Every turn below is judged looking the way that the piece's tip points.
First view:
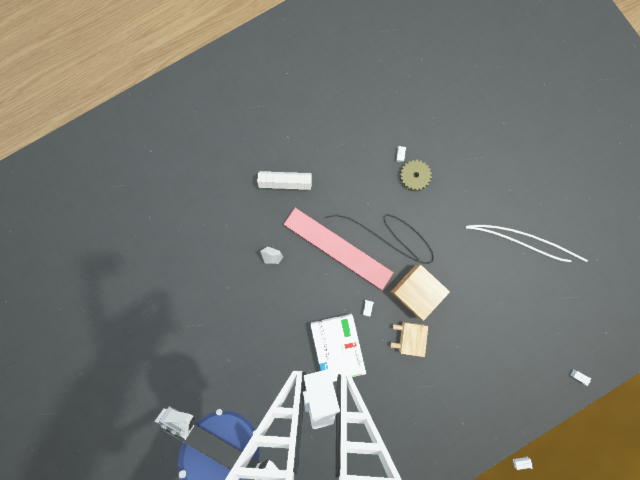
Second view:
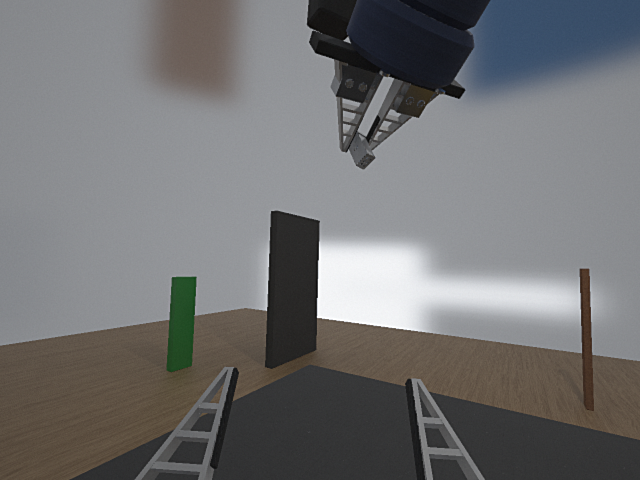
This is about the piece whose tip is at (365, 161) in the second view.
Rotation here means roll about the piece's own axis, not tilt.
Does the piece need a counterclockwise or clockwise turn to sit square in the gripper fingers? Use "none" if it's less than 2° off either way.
Clockwise
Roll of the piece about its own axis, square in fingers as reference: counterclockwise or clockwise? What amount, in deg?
Counterclockwise, 17°
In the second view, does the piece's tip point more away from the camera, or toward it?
Toward
